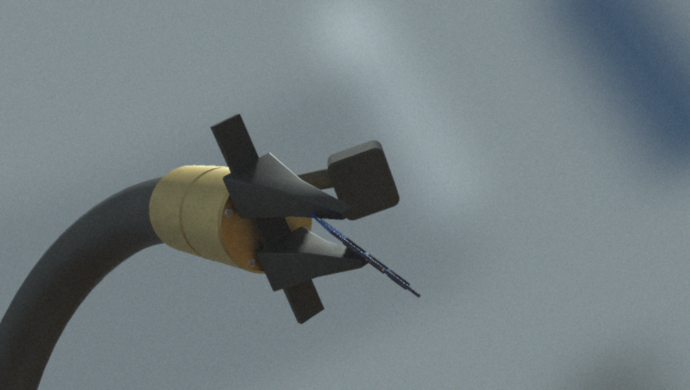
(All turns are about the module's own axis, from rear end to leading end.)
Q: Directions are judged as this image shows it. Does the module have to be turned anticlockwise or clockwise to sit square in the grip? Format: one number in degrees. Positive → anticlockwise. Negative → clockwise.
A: -29.7
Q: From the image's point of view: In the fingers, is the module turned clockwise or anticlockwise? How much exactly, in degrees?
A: 29.7° anticlockwise
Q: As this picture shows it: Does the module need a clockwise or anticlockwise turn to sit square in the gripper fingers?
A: Clockwise
